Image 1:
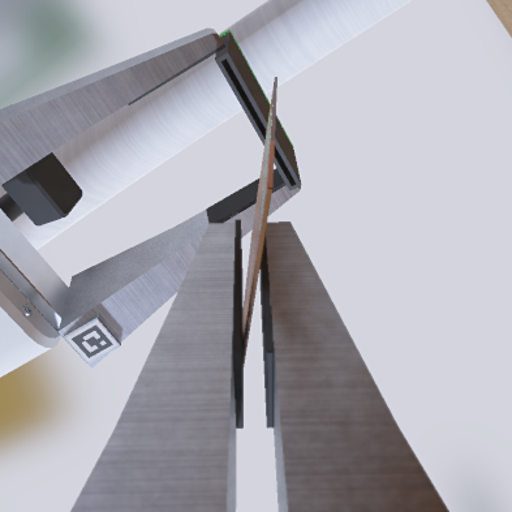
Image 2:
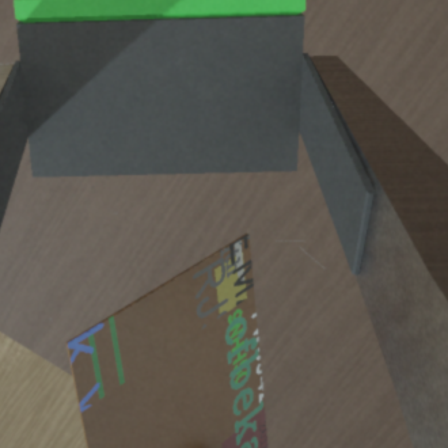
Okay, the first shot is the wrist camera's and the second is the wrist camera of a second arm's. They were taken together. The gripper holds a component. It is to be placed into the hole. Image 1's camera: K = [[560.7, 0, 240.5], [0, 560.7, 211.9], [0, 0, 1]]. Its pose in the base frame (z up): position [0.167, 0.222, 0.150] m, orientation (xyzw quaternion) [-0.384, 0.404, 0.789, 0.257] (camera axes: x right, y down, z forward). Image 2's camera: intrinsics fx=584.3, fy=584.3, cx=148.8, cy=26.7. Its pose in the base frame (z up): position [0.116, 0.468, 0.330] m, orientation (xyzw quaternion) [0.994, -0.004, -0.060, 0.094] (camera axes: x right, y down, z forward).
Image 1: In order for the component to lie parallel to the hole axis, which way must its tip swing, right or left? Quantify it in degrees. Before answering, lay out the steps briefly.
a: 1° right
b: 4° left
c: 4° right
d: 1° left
Tip at (263, 161)
50 mm back along its center line: (256, 232)
If it were straight, that would be at (270, 245)
The difference has a component of 12.7 px left
At about 4.16 px/mm, that's 12.7 / 4.16 = 3.1 mm
Its back end leans asin(3.1 / 50) = 4° that way, so its tip points right
Answer: b

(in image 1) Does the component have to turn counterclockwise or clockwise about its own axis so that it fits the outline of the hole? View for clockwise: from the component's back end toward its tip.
counterclockwise

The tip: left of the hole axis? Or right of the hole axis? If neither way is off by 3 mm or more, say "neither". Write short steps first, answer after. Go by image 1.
Tip at (263, 161), hole at (260, 126)
Gap along the axis ≈ 31.0 mm
Pushed straight in, it lands at (260, 126)
Its miss has a component of 0.2 px left
Scale that way ≈ 2.72 px/mm
Offset = 0.2 / 2.72 = 0.1 mm
Answer: neither

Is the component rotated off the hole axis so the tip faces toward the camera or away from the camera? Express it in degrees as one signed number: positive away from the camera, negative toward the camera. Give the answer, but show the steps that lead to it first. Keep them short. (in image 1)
If it were straight, the component would be seen about 24° from end-on
It's seen about 20° from end-on
Its back end leans 24 - 20 = 4° toward the camera, so its tip points away from the camera
Answer: +4

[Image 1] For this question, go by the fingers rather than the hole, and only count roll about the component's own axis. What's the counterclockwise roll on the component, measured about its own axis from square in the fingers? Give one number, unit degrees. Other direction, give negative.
-9

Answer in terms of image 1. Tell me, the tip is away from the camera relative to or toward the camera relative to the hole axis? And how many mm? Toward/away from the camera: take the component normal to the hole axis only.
away, 0.3 mm

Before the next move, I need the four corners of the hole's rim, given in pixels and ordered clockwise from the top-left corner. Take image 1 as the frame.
(221, 62), (226, 59), (296, 183), (291, 186)

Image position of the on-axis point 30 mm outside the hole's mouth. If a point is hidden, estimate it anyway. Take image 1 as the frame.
(263, 159)

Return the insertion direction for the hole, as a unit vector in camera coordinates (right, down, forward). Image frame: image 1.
[0.00, -0.49, 0.87]

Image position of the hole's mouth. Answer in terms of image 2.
(164, 168)

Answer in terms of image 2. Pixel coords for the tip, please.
(166, 282)

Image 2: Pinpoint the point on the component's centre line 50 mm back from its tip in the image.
(188, 441)

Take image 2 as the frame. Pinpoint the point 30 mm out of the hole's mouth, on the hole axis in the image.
(167, 278)

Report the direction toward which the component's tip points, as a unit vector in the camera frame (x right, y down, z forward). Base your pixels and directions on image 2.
[-0.12, -0.96, -0.27]

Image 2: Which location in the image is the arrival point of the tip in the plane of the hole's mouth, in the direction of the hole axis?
(163, 168)
